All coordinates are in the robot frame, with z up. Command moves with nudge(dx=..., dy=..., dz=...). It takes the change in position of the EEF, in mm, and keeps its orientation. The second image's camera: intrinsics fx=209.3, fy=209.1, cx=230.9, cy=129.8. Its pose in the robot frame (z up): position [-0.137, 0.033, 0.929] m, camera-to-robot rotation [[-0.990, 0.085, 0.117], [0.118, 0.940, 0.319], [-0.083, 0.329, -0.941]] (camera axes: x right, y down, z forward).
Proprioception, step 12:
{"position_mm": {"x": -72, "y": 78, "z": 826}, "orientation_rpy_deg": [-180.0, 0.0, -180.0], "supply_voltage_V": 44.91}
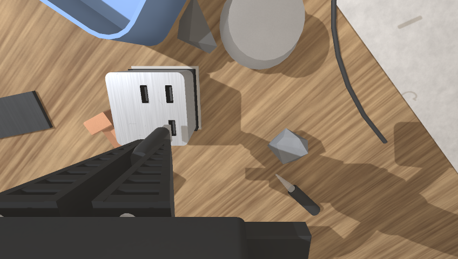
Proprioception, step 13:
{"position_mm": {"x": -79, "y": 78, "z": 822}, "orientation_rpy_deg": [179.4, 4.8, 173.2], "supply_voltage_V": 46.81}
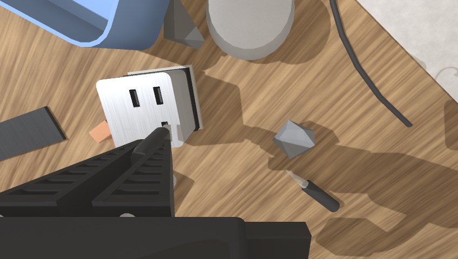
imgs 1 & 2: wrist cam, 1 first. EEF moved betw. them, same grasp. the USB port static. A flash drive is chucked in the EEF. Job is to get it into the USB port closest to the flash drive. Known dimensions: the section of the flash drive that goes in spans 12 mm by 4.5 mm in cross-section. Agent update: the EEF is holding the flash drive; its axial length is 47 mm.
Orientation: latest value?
[179.4, 4.8, 173.2]
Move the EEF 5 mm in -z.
nudge(dx=0, dy=0, dz=-5)
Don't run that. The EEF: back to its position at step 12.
nudge(dx=7, dy=0, dz=4)
